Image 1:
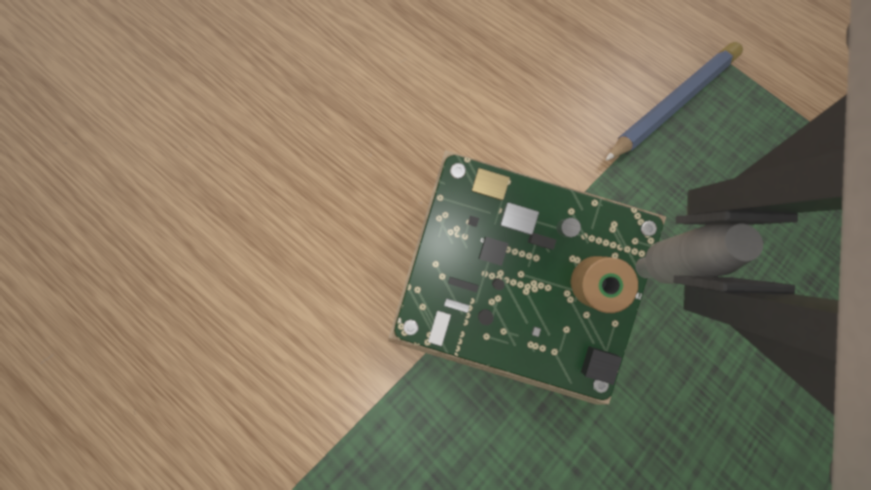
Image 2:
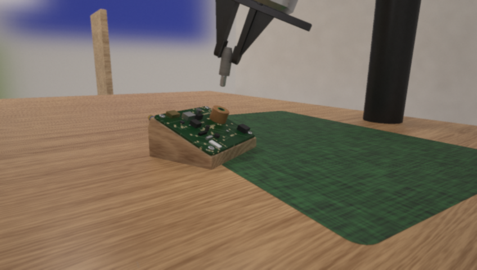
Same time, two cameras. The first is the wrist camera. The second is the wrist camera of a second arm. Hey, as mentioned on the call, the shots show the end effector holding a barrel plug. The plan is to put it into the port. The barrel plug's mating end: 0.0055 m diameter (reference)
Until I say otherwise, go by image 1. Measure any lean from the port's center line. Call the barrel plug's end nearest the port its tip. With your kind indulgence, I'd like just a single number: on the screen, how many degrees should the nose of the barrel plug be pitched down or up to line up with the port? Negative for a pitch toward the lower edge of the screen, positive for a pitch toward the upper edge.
+11°
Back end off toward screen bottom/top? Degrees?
Toward screen top, 11°
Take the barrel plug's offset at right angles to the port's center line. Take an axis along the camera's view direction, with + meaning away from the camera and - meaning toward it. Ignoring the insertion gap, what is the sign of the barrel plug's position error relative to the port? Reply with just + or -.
-
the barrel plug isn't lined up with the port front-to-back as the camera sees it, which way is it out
forward, toward the camera
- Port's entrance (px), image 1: [610, 285]
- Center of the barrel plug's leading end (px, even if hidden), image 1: [644, 268]
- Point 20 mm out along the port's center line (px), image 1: [641, 293]
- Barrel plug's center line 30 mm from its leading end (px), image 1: [719, 248]
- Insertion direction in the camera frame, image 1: [0.00, -0.01, 1.00]
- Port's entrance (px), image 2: [221, 109]
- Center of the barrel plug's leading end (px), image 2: [222, 86]
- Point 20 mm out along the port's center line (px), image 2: [228, 91]
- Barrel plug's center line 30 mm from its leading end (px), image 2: [227, 54]
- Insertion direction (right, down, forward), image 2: [-0.35, 0.85, 0.39]
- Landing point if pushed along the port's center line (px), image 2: [215, 106]
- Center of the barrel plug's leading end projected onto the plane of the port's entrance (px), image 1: [610, 263]
